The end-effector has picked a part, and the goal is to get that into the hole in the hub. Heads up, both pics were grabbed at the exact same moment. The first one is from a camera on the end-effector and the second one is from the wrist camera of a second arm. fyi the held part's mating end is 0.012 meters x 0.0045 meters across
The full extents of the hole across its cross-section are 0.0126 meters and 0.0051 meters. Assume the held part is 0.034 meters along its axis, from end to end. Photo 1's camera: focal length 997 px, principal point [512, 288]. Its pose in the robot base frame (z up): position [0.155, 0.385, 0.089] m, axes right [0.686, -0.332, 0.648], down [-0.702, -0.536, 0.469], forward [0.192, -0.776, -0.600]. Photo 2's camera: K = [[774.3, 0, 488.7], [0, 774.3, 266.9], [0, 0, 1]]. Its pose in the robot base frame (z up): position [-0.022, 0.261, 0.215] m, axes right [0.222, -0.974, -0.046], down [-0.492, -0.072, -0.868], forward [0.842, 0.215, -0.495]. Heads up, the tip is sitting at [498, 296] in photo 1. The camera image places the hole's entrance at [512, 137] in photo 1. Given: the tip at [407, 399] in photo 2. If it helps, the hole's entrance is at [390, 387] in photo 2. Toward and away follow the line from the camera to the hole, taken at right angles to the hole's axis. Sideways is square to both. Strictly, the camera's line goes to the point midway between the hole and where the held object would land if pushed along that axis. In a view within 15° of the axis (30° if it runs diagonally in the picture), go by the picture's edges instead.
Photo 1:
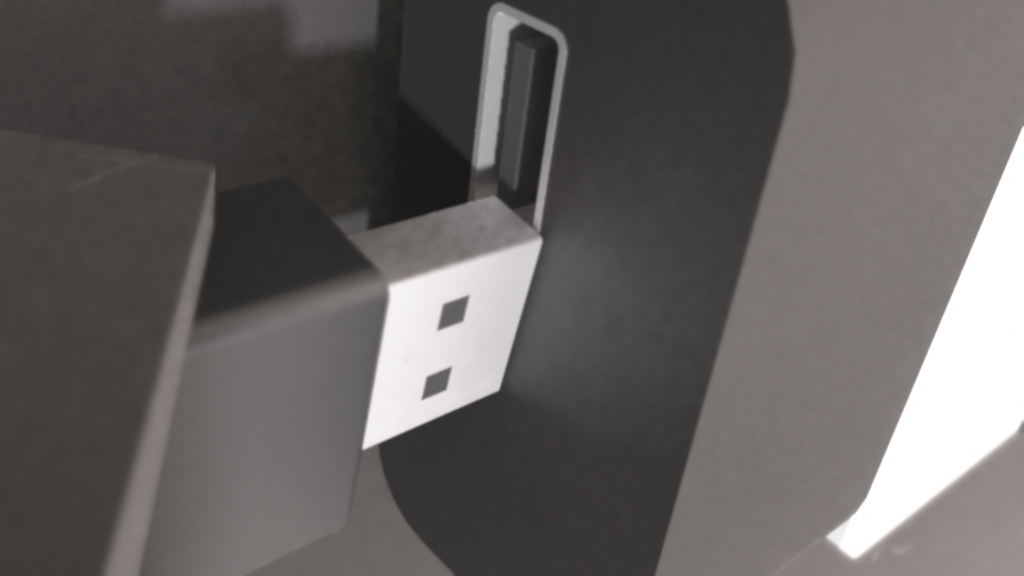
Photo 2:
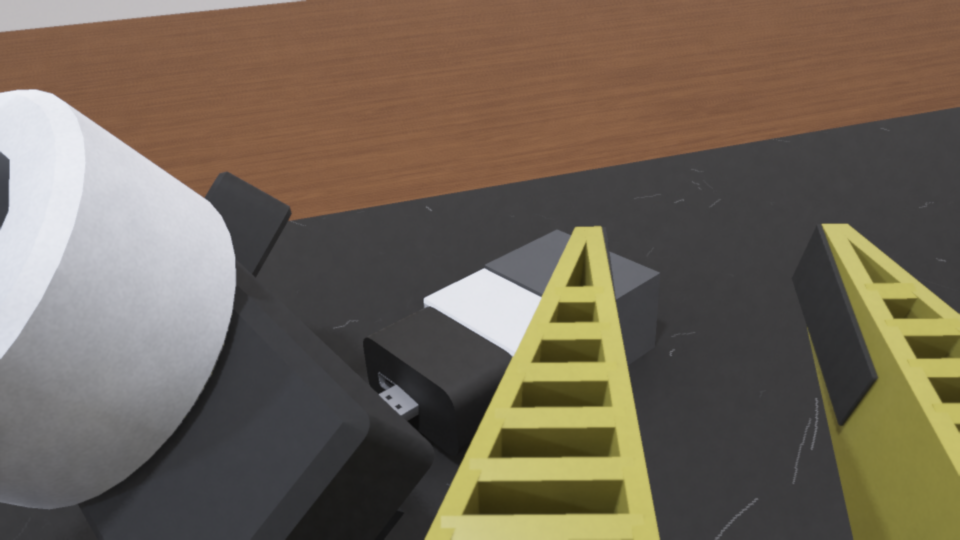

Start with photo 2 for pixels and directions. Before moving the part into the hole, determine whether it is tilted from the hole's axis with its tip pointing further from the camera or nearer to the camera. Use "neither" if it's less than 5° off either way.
neither
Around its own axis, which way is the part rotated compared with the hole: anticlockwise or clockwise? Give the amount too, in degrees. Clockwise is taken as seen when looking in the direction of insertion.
8° clockwise
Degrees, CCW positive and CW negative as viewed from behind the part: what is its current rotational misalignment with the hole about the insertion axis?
-8°
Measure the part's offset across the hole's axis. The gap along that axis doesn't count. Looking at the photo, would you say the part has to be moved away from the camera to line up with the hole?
Yes
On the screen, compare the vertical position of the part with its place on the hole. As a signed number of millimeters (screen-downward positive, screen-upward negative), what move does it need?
-6.2 mm
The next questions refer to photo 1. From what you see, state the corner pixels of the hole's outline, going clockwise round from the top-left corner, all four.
[495, 9], [561, 40], [529, 258], [472, 219]
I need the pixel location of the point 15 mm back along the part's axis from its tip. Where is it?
[271, 378]
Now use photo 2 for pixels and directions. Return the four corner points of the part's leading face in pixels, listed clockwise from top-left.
[396, 384], [419, 404], [419, 414], [396, 393]
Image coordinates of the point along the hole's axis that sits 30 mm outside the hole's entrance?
[313, 430]
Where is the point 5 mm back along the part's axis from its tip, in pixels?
[395, 406]
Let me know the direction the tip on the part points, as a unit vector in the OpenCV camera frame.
[0.74, -0.36, 0.57]
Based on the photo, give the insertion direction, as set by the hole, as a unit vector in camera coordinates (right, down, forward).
[0.74, -0.36, 0.57]
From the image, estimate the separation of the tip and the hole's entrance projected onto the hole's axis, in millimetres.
0.2
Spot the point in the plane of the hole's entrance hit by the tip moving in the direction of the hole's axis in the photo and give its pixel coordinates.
[408, 398]
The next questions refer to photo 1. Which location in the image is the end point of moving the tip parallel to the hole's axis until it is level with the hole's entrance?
[500, 295]
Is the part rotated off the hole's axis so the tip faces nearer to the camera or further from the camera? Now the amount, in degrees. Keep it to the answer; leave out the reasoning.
0°
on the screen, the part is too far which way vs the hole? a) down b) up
a
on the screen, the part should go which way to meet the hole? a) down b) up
b
